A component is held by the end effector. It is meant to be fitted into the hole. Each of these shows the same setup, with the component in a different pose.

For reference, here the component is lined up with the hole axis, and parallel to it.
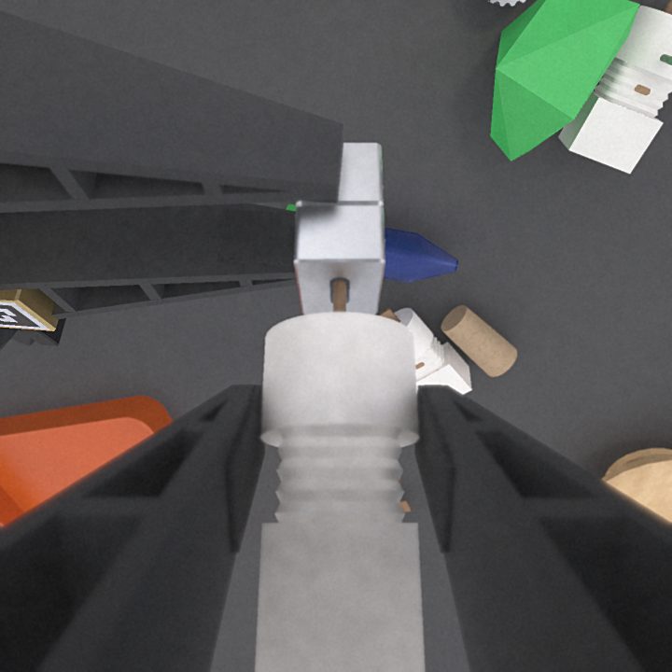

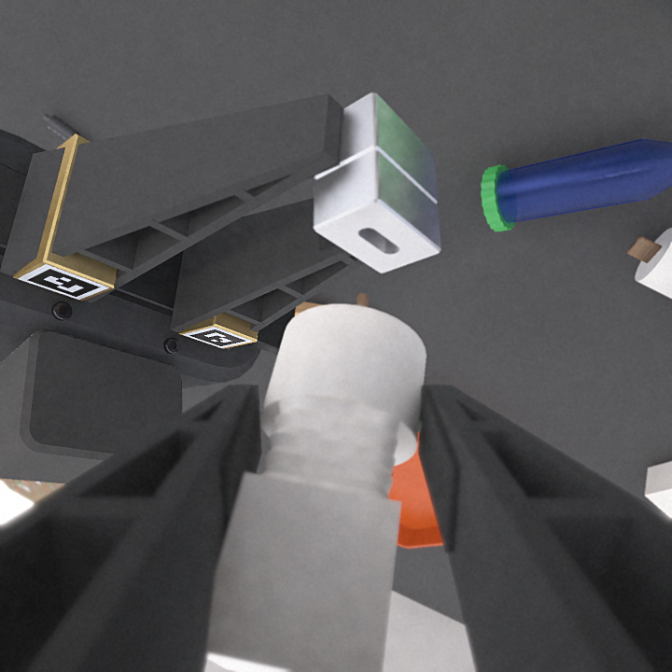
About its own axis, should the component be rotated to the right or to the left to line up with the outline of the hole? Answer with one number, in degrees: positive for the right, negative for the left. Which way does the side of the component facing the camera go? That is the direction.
-39

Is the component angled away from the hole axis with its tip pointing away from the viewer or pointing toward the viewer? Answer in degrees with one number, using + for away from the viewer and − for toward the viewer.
15

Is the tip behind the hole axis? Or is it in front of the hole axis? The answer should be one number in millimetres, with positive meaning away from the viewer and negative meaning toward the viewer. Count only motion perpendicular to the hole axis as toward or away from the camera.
4

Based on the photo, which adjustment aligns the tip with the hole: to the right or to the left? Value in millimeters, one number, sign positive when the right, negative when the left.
4

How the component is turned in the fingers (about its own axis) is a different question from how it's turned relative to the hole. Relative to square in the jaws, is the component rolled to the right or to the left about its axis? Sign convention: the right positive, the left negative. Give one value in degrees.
2

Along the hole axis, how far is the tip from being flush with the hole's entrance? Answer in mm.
12 mm

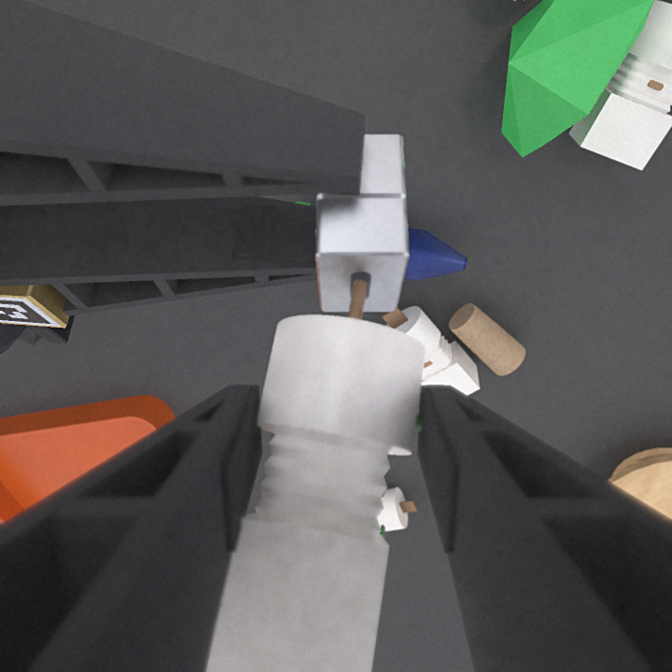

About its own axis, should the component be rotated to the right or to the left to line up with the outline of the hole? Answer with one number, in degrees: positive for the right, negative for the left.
0

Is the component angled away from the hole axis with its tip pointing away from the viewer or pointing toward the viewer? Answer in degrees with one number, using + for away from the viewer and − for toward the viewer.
-5

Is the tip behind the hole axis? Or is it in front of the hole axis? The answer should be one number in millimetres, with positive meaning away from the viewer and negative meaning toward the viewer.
0

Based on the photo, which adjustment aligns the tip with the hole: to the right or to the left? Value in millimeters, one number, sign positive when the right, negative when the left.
0

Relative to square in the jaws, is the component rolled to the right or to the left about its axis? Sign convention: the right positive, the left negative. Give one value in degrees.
0

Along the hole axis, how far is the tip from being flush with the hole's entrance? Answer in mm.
1 mm

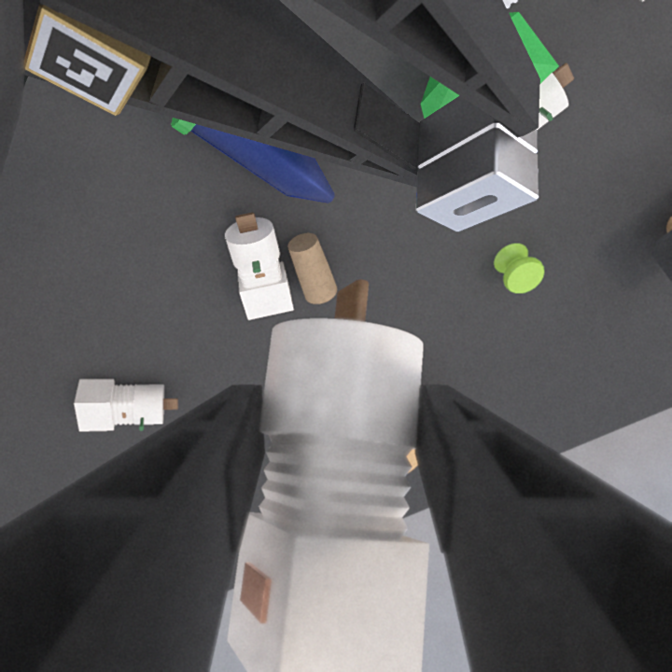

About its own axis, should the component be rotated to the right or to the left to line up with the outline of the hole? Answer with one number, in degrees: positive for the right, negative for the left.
13

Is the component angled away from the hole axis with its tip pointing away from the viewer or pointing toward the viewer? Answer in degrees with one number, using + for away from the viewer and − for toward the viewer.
-2

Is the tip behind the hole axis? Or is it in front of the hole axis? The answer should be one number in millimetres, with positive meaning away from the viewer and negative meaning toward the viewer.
-21

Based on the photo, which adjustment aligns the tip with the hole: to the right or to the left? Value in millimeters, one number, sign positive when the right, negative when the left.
22

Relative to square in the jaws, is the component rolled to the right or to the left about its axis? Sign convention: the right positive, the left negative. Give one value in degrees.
24

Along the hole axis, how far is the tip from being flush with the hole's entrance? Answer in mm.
27 mm

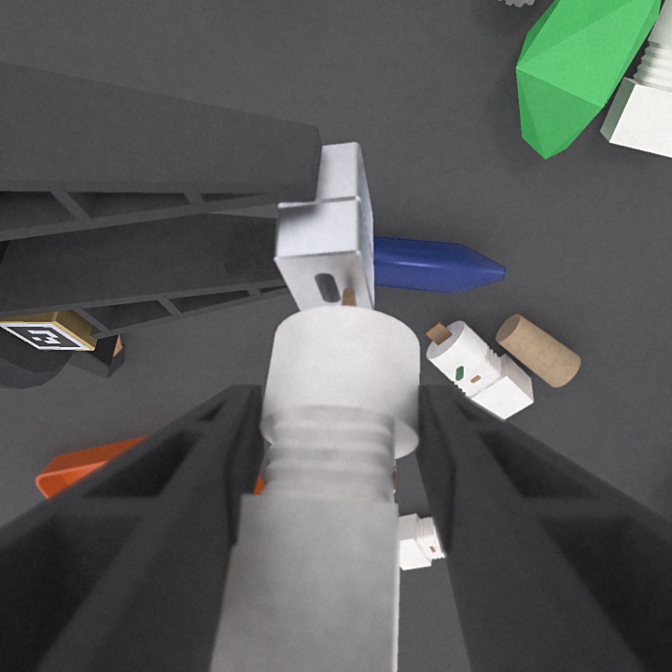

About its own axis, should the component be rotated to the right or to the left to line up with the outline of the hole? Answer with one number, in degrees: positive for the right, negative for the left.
-3

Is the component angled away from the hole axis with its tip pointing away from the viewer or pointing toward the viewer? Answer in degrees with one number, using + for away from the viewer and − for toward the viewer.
7

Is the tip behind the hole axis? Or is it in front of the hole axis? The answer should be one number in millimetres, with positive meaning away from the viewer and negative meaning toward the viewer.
2

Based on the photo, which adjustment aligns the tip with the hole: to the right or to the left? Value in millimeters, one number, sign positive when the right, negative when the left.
-4

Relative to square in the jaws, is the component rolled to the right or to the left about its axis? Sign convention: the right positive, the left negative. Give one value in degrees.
-6

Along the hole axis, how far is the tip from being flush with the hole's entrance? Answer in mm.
2 mm

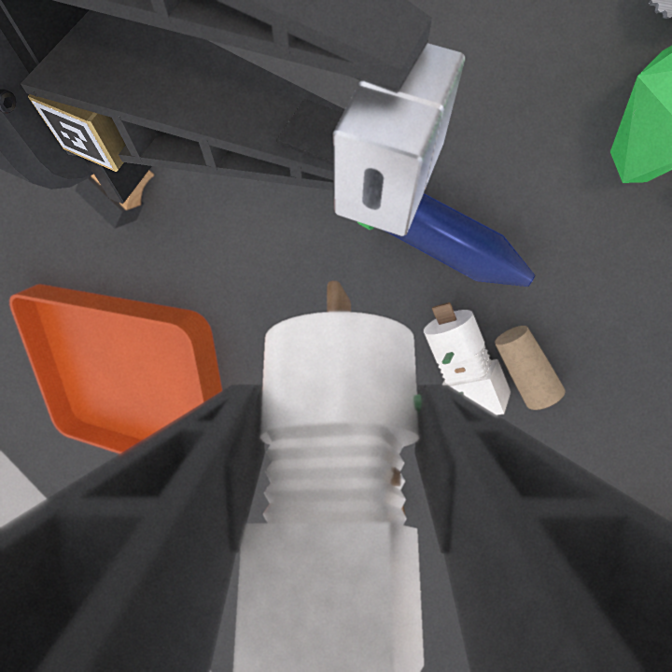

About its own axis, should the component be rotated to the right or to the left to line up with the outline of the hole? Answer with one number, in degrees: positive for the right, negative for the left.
15

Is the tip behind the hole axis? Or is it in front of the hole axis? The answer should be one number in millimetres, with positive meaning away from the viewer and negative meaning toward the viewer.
9

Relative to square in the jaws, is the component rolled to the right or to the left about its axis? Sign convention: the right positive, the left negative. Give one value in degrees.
-15

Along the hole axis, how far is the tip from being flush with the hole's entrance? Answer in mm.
16 mm

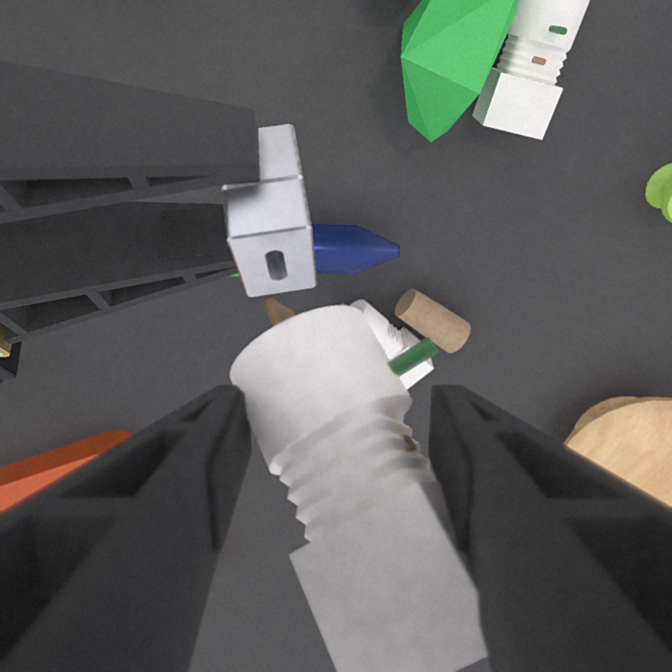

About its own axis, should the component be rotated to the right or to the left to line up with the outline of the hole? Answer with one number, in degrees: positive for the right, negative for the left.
23

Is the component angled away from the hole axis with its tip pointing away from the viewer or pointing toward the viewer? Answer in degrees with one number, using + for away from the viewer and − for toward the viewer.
3

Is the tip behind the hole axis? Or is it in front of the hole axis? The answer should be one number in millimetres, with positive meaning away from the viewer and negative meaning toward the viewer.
-2

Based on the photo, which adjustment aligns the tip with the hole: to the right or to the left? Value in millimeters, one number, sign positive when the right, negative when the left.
1

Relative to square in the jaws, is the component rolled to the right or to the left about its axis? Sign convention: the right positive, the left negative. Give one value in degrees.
-24

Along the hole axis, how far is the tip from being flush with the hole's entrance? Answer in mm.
10 mm
